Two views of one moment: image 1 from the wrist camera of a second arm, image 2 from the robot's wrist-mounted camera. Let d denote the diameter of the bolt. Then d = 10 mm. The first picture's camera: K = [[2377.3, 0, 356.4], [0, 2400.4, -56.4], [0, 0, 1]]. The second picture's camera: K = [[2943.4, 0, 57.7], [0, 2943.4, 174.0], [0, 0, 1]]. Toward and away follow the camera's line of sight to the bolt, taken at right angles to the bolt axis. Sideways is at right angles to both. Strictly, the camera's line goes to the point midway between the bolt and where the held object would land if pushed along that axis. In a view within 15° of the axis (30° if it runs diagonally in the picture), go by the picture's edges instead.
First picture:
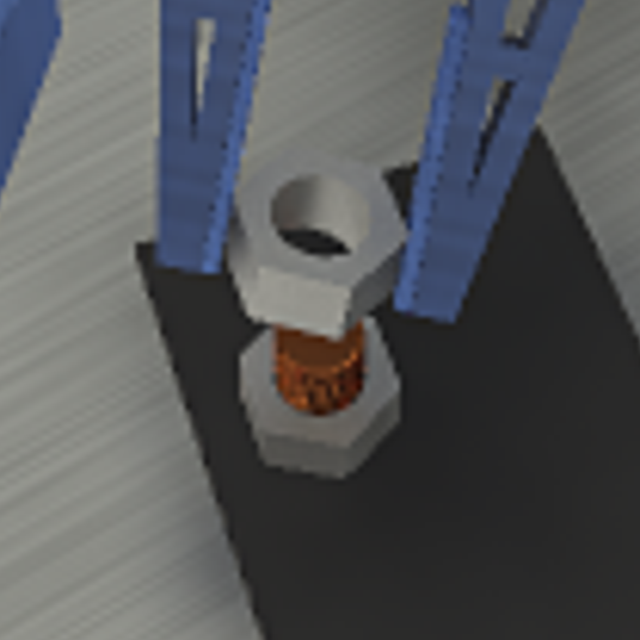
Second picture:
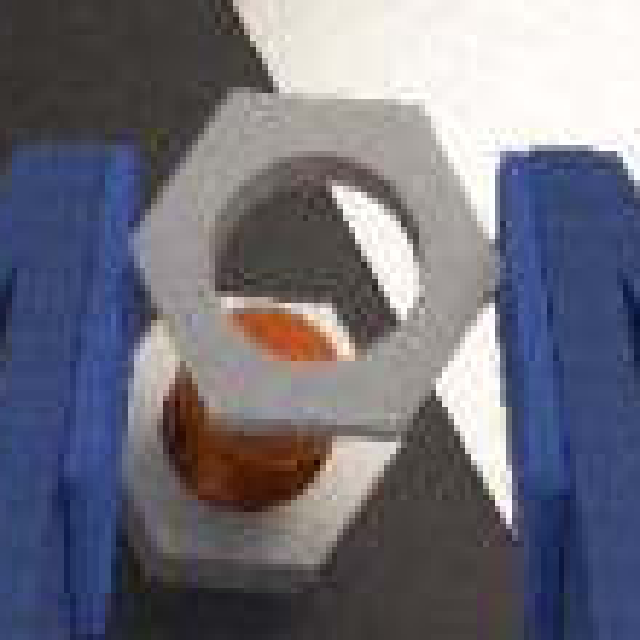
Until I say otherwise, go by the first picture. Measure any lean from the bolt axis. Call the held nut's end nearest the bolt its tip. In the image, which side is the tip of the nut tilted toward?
Left

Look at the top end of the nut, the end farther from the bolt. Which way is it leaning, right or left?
Right

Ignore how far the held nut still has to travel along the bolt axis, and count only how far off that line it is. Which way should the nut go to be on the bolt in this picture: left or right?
right

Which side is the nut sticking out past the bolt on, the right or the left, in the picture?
left

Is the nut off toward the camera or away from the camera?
toward the camera

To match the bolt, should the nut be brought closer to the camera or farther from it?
Farther

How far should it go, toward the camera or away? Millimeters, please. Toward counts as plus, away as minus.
-1.1 mm

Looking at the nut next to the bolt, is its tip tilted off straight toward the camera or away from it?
Its tip is tilted off toward the camera.
